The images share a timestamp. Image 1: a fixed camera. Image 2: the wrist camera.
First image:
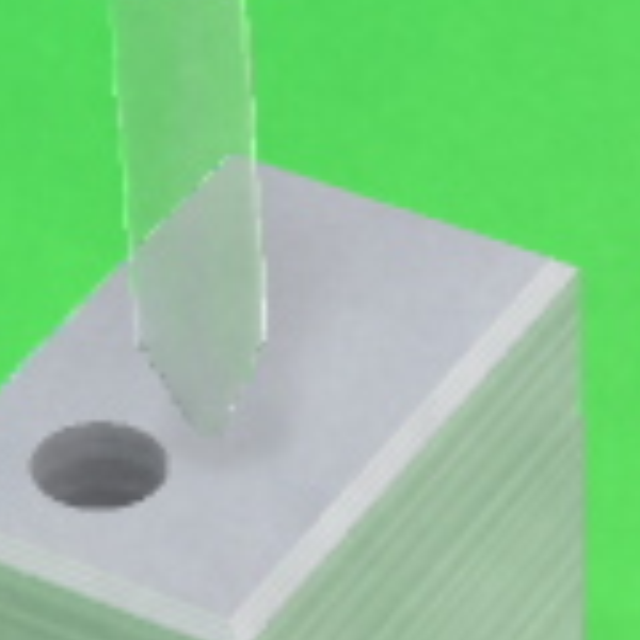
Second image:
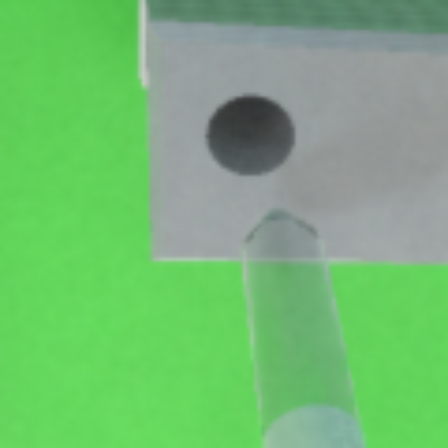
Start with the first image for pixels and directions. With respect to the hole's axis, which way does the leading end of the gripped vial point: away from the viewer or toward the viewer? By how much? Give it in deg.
1° toward
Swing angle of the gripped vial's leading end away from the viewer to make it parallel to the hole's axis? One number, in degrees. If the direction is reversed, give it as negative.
1
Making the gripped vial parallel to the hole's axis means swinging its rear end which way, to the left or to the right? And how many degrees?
1° right
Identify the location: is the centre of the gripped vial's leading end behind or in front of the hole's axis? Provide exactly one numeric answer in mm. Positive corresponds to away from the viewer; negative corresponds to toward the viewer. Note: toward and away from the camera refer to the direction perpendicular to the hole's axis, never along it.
-1.9
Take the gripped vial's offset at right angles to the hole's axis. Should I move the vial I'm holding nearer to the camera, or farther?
I should move it farther.
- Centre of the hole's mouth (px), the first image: [99, 465]
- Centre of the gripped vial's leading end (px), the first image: [208, 426]
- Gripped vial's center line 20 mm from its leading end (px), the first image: [195, 249]
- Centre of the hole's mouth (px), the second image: [250, 136]
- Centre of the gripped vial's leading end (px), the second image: [276, 215]
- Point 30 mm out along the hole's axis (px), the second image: [266, 253]
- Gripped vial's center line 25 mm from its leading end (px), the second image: [292, 313]
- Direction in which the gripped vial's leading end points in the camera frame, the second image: [-0.15, -0.68, 0.72]
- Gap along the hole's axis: 5.7 mm
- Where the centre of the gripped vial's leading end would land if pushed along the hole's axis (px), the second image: [273, 194]
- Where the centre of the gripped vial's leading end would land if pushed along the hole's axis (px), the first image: [210, 475]
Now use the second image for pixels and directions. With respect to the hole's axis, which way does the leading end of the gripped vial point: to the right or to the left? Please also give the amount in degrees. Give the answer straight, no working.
0°
